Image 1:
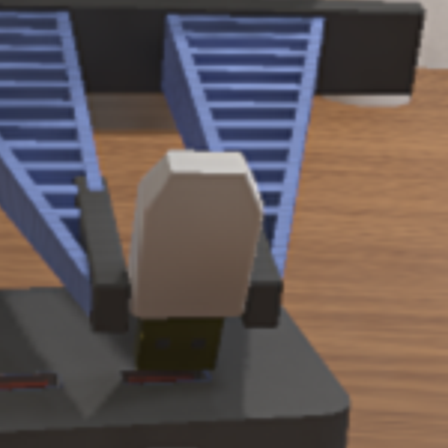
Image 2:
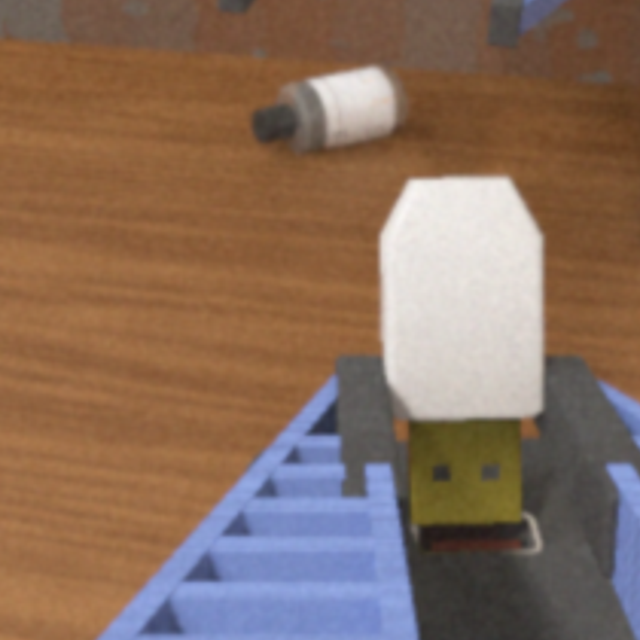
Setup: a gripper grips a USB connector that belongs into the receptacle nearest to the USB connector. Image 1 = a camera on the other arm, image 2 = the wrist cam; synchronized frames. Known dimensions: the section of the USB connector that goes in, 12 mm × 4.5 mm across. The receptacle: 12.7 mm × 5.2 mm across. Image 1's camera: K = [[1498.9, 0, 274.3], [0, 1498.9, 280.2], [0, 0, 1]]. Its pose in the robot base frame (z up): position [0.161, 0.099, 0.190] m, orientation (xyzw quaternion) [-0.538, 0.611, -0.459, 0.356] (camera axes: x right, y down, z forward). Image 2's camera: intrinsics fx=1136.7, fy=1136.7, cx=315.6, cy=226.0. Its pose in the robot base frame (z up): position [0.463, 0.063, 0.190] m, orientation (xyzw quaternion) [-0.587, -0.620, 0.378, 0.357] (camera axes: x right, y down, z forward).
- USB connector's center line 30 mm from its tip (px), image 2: [459, 244]
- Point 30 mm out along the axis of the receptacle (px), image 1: [171, 181]
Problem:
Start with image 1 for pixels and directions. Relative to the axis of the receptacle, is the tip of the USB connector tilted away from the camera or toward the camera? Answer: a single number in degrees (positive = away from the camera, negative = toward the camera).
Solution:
+21.3
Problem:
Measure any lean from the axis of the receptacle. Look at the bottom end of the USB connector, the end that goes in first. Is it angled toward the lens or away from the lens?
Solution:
away
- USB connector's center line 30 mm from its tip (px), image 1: [200, 202]
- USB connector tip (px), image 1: [174, 360]
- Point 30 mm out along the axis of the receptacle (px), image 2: [495, 299]
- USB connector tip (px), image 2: [464, 517]
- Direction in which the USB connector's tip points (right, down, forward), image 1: [-0.16, 0.75, 0.64]
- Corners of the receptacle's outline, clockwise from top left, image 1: [119, 370], [201, 367], [208, 380], [124, 384]
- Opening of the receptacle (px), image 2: [476, 534]
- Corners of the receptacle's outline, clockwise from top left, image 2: [416, 519], [528, 516], [538, 549], [421, 552]
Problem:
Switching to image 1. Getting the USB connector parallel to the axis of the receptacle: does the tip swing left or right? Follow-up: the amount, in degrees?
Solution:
Right, 5.1°
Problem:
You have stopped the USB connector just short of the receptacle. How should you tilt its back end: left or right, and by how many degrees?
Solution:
Left, 5.1°
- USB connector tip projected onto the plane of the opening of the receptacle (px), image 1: [173, 375]
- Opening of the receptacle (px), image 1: [163, 375]
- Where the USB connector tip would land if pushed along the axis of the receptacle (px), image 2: [462, 533]
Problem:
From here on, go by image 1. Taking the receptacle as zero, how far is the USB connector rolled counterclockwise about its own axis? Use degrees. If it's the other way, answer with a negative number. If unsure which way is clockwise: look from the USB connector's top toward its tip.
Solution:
-1.6
